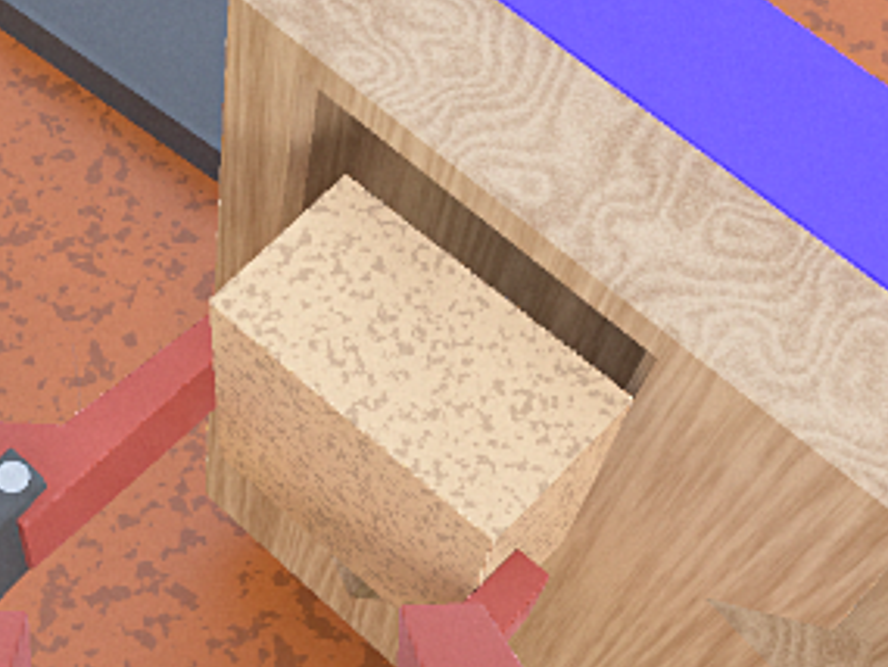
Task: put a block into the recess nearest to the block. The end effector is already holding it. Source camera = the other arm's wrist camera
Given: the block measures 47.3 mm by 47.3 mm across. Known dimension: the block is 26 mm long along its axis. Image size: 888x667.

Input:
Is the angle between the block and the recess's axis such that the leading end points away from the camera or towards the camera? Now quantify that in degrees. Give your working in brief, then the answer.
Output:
If it were straight, the block would be seen about 63° from end-on
It's seen about 66° from end-on
Its rear end leans 66 - 63 = 3° away from the camera, so its leading end points towards the camera
Answer: 3° towards

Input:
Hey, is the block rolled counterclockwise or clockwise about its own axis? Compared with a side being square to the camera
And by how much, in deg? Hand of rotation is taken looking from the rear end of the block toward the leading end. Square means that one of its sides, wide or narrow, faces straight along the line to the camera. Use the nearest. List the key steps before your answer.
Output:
Across its leading end, its midline runs from (339, 268) to (596, 475)
Square to the camera, that would run from (345, 249) to (584, 488)
So it's rolled about 14° counterclockwise
Answer: 14° counterclockwise

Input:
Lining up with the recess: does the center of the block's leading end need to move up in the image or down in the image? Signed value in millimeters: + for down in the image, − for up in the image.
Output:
-7.0
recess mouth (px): (434, 327)
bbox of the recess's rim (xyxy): [281, 91, 640, 527]
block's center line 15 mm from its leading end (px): (391, 439)
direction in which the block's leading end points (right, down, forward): [0.70, -0.68, 0.21]
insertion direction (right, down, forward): [0.71, -0.66, 0.26]
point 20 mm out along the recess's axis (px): (337, 418)
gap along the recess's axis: 1.2 mm
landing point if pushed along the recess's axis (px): (469, 363)
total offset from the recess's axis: 7.0 mm
